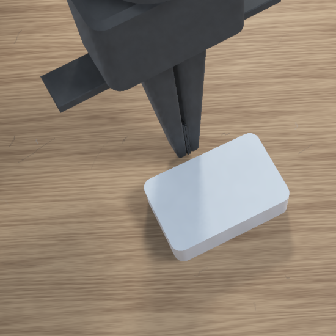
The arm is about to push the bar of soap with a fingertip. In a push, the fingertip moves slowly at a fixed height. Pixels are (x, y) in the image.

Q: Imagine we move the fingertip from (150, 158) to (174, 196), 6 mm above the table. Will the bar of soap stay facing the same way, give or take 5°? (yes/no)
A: no
